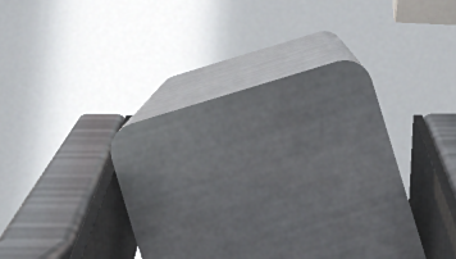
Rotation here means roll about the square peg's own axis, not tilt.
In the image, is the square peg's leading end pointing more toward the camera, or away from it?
away
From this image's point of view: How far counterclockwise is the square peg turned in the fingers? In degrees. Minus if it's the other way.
17
